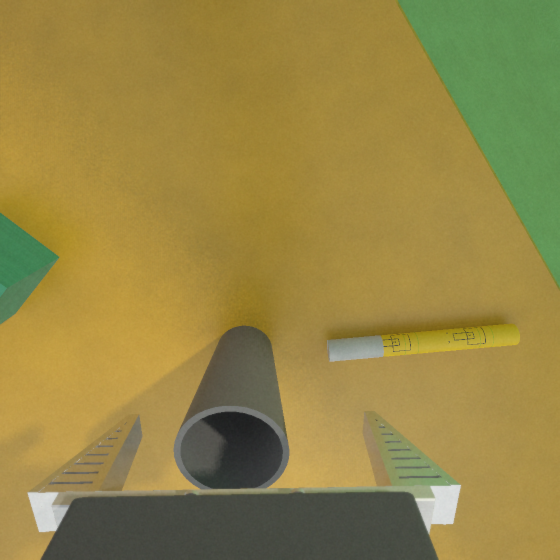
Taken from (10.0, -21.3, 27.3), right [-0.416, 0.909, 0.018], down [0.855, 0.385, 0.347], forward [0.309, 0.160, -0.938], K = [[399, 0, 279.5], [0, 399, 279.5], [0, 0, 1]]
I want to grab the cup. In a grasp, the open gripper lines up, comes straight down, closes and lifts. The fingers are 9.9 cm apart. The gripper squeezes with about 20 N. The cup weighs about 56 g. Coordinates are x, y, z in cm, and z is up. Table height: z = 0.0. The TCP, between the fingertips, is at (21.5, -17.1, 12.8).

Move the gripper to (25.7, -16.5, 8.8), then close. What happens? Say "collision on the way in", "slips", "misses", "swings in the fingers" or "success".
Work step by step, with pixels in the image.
Open fingertips: (149, 436) and (322, 433)
Their height above the table: 8.8 cm
Way in: clear.
The fingers overlap it by 1.8 cm from their tips.
Width at the pads: 6.0 cm
Once gripped, the pads press on it head-on.
Weight: about 56 g
Center of mass: (239, 391), 0.4 cm horizontally from the middle of where it's gripped
The pads can hold that.
Answer: success

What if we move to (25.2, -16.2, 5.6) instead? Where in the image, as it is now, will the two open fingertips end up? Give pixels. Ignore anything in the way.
(171, 395) and (324, 393)

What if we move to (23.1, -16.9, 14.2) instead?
(123, 478) and (356, 474)

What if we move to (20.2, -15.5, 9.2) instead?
(198, 369) and (386, 366)

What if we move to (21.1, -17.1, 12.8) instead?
(143, 419) and (367, 416)
